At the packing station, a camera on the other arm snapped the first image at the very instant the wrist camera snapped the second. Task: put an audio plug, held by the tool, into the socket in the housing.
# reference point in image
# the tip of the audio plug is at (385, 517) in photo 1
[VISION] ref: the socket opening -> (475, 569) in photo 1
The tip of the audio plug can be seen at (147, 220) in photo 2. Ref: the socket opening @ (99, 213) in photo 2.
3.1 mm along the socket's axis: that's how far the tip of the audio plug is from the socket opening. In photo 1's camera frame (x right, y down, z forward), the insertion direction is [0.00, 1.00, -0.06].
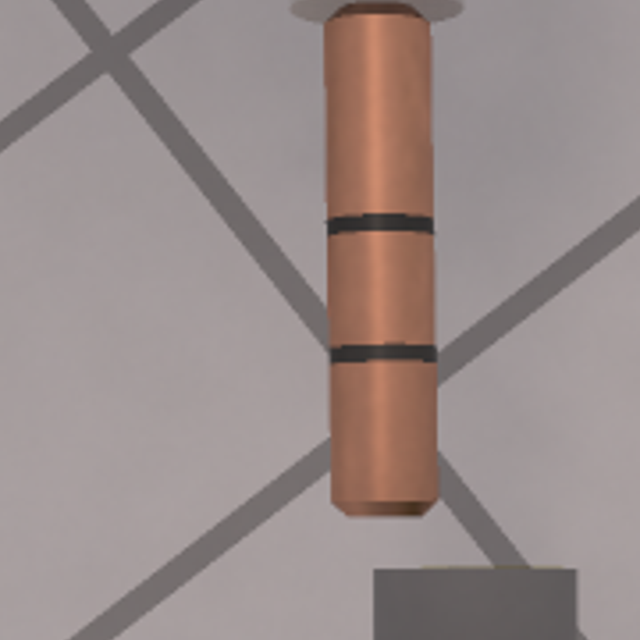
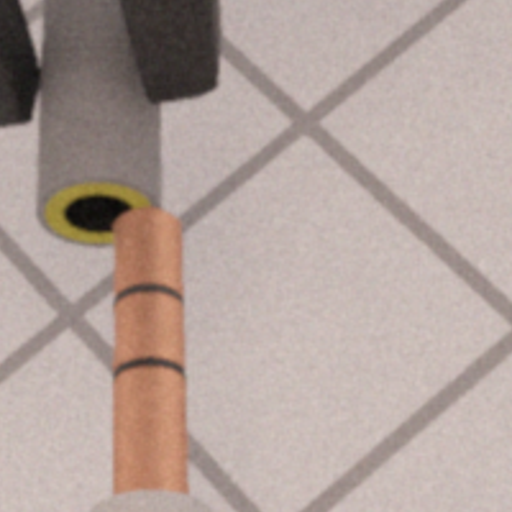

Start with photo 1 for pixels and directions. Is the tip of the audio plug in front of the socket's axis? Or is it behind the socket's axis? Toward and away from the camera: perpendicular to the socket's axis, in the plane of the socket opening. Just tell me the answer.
In front
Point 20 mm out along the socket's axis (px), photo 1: (474, 237)
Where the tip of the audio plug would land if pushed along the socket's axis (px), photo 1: (385, 569)
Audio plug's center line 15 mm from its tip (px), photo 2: (149, 360)
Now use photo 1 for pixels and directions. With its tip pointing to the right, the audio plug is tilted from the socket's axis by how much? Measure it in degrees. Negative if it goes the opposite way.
1
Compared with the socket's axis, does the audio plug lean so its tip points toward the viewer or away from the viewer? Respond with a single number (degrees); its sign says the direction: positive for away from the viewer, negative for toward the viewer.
2
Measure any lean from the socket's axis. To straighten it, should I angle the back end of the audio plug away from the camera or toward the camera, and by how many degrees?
Away from the camera, 2 degrees
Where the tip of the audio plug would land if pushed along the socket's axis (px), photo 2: (147, 193)
